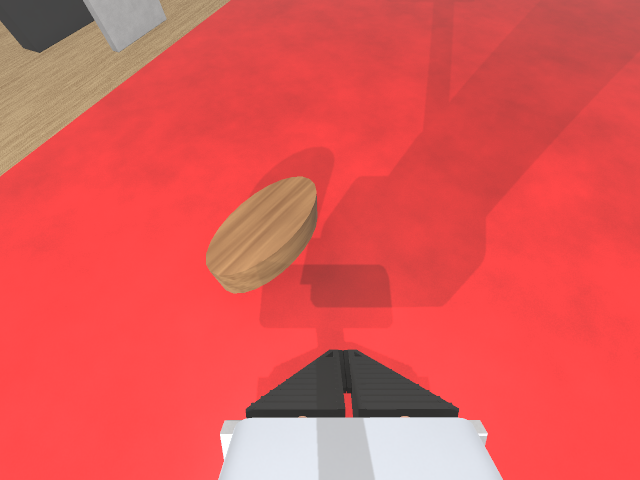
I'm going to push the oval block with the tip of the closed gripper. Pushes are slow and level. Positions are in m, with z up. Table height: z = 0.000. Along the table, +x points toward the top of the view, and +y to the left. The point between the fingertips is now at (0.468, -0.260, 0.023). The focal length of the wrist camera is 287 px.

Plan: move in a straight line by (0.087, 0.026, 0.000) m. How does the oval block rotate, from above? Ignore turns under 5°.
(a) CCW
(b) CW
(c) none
a
